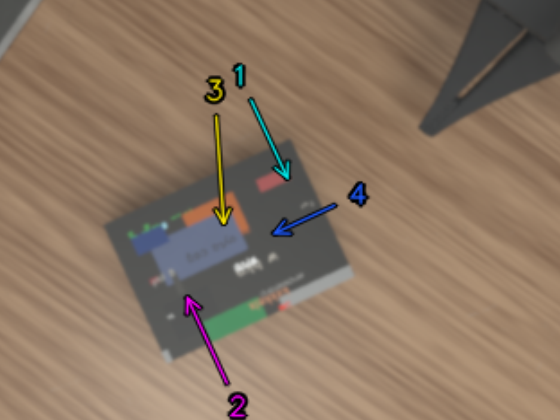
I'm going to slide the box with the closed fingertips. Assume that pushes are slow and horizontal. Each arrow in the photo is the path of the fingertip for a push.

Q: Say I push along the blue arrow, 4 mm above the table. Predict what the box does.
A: It slides along with almost no turn.

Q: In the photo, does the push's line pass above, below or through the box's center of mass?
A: Through it

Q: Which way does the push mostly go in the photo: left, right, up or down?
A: left

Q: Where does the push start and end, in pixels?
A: From (334, 205) to (274, 233)
